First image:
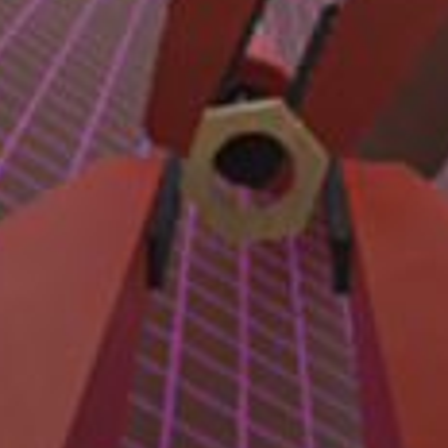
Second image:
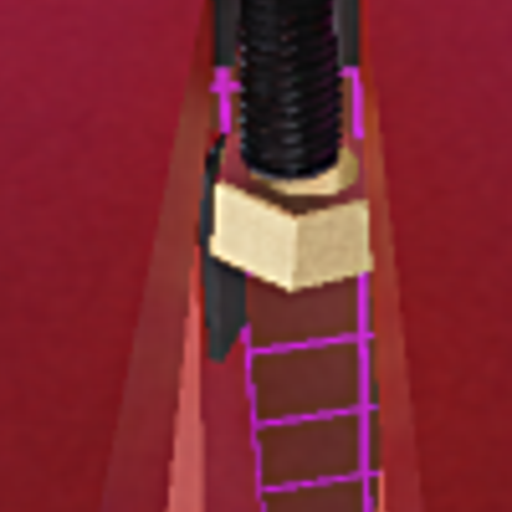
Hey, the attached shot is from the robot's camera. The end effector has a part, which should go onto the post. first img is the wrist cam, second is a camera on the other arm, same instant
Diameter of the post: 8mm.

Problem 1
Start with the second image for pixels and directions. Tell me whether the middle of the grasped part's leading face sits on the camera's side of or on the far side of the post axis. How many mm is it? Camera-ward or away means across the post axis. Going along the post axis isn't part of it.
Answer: 1.1 mm to the far side
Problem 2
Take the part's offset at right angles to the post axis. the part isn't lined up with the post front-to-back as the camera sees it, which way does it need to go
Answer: forward, toward the camera
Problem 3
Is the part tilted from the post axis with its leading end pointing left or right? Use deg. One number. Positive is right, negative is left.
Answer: 3.7
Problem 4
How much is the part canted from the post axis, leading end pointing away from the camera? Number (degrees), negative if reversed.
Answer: 1.8
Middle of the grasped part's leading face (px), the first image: (253, 166)
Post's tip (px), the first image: (248, 150)
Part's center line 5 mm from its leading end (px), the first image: (253, 172)
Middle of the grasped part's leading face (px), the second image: (304, 164)
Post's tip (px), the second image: (290, 155)
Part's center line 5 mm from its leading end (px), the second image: (300, 216)
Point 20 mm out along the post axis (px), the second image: (291, 350)
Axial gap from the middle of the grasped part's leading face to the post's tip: 1.6 mm
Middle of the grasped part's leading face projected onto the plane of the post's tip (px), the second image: (304, 148)
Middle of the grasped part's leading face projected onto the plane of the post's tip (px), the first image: (253, 164)
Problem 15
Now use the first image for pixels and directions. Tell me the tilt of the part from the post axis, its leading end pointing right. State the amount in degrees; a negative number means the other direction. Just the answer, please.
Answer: 2.6
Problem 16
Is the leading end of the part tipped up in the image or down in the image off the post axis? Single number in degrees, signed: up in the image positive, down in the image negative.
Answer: -3.2
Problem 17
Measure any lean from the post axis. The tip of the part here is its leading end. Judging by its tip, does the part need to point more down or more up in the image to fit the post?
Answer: up
